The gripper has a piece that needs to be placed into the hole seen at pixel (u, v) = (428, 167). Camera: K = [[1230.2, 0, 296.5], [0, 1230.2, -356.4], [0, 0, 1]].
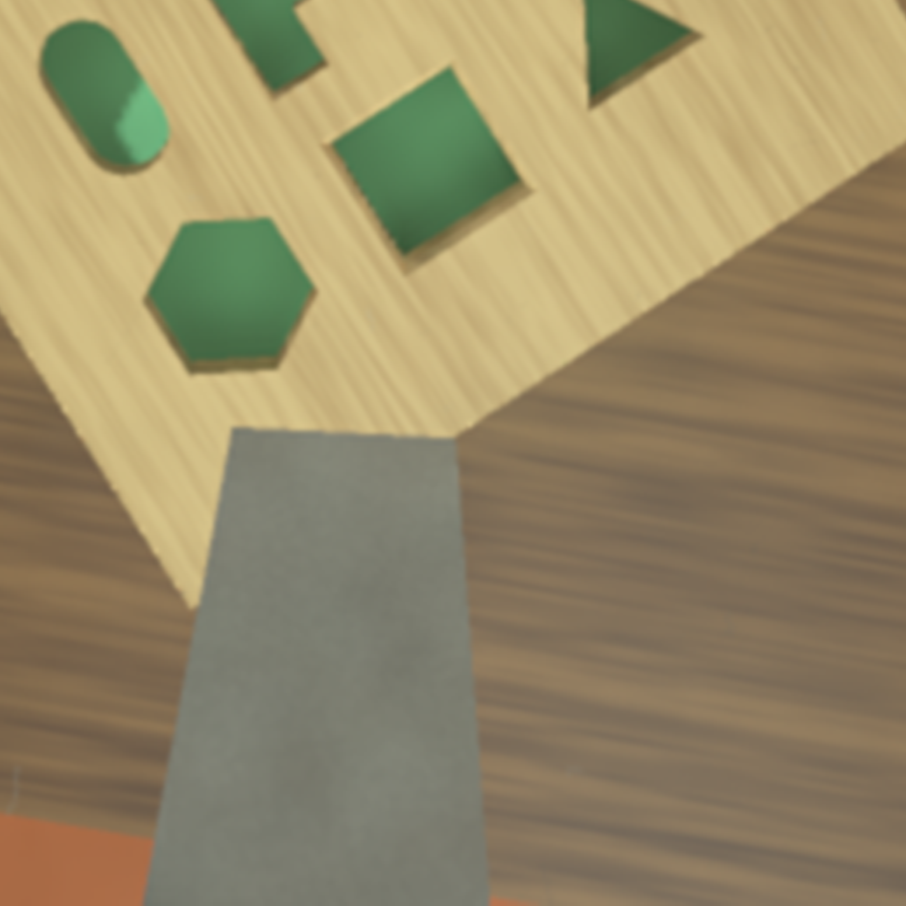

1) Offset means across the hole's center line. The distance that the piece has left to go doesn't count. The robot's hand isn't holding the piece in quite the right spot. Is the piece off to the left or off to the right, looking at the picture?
It's off to the left.
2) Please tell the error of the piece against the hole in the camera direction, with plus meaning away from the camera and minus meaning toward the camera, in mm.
-4.4 mm
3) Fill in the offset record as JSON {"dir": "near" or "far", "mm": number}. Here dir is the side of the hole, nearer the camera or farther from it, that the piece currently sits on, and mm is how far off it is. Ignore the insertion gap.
{"dir": "near", "mm": 4.4}
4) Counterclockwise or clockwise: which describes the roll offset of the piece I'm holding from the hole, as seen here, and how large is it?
Clockwise, 32°.
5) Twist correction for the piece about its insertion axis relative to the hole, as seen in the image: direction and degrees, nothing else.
counterclockwise 32°
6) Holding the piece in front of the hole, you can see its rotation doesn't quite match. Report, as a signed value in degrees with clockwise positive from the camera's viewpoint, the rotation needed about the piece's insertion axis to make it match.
-32 degrees
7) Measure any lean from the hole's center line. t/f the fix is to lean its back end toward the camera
true
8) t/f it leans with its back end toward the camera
false
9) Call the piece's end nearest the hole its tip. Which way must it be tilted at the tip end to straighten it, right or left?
left
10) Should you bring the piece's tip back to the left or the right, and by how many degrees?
The left, 6°
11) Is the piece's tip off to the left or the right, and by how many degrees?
The right, 6°
